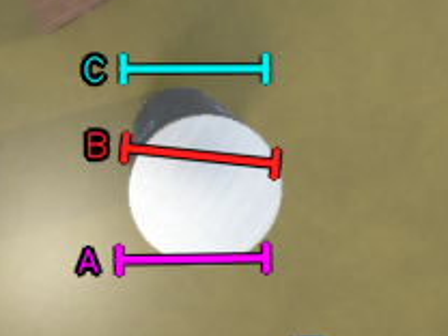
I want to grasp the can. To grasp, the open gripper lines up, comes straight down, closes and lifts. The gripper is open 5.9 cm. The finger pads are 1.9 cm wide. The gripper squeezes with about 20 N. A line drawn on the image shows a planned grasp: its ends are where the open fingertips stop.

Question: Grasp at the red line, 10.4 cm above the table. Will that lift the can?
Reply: Yes
